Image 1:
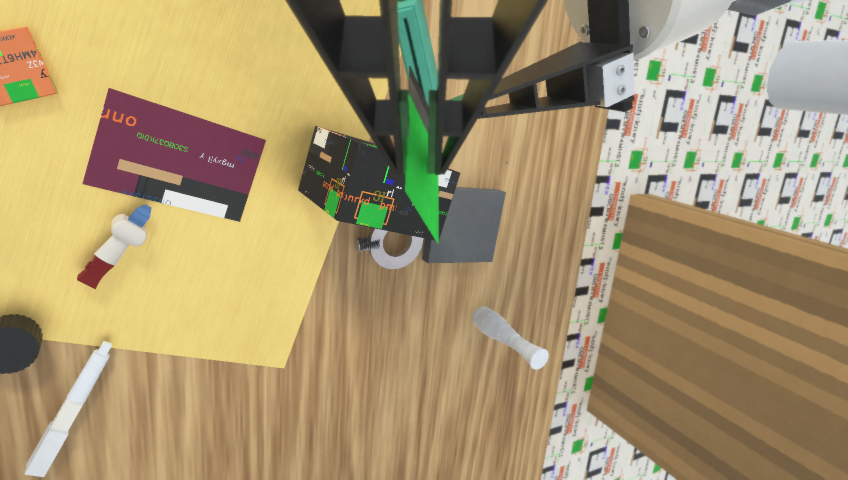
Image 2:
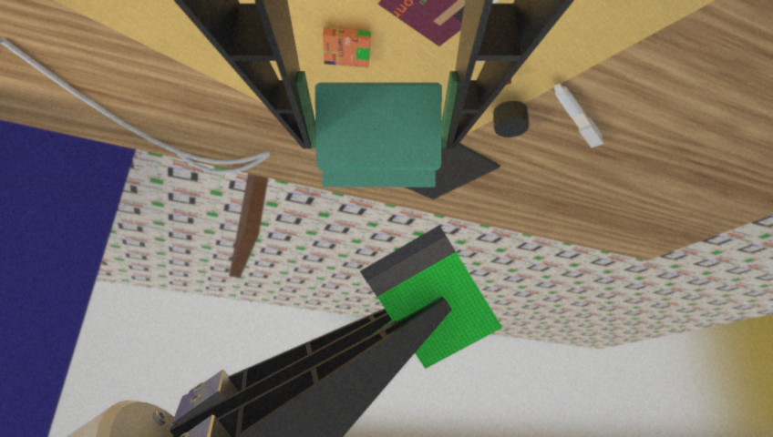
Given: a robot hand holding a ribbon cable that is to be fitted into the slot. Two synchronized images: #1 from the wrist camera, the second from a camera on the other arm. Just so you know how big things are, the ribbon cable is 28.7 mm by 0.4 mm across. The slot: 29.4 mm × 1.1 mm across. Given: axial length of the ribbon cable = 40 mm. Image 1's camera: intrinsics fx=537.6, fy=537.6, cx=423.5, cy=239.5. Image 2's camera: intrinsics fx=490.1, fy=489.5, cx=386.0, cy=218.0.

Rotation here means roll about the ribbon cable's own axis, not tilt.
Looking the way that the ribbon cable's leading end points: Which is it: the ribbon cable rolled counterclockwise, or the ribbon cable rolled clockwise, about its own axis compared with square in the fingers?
Counterclockwise
